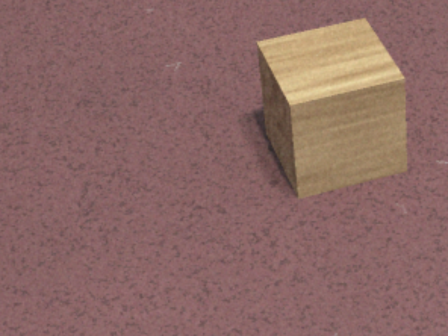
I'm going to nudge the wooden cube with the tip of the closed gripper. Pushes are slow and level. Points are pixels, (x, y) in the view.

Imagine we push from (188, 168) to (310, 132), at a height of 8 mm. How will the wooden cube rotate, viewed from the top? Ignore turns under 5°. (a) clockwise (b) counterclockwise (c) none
c
